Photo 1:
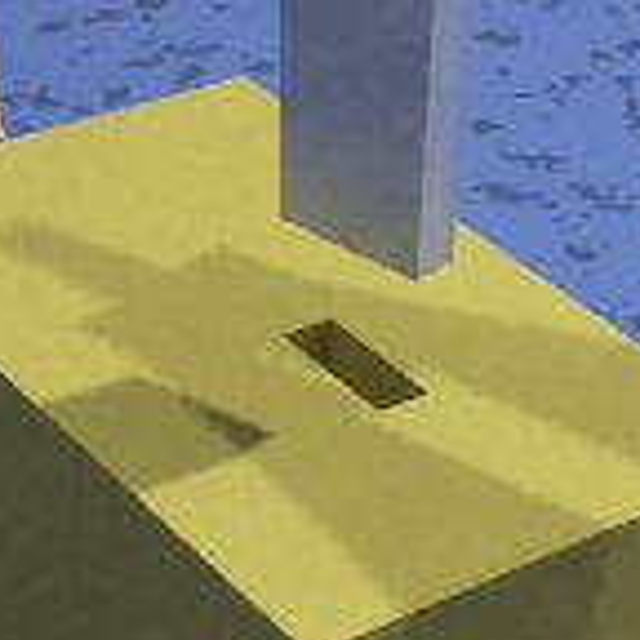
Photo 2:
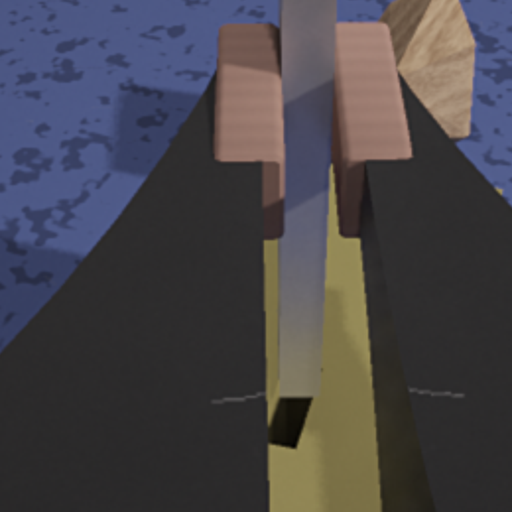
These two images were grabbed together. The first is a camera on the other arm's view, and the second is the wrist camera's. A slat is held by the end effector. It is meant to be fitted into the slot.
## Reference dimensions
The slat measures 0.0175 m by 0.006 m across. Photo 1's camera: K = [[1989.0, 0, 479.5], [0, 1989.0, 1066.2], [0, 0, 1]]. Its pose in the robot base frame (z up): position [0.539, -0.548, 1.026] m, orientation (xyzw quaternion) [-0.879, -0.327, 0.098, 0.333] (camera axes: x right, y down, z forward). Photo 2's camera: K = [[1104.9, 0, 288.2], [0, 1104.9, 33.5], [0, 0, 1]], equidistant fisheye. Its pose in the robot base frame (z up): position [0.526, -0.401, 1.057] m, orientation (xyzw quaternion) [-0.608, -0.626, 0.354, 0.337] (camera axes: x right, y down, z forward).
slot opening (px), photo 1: (354, 363)
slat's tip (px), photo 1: (365, 240)
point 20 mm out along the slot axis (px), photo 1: (353, 175)
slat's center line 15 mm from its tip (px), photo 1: (371, 88)
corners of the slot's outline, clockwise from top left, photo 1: (281, 335), (330, 318), (429, 393), (379, 412)
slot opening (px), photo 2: (290, 404)
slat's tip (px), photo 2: (297, 353)
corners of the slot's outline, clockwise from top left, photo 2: (285, 361), (322, 368), (296, 449), (256, 441)
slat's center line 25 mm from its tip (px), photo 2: (300, 238)
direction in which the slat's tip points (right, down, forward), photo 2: [-0.01, 0.84, 0.55]
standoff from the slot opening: 0.0132 m
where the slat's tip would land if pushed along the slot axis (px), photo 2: (298, 406)
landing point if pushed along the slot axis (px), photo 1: (365, 361)
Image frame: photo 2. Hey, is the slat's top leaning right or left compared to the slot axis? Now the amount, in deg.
1.0 degrees right
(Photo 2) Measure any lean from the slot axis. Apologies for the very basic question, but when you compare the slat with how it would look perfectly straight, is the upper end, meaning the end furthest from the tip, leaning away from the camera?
No
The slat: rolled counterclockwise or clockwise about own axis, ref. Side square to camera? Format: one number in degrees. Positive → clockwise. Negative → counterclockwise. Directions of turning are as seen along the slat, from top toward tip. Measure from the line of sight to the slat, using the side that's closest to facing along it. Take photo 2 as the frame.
-3.0
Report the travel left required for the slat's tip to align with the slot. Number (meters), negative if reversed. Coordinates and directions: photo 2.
+0.0012
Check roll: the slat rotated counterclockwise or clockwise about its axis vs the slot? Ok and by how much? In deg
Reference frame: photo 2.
16.2 degrees counterclockwise
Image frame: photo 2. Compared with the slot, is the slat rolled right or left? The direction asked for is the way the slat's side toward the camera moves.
right
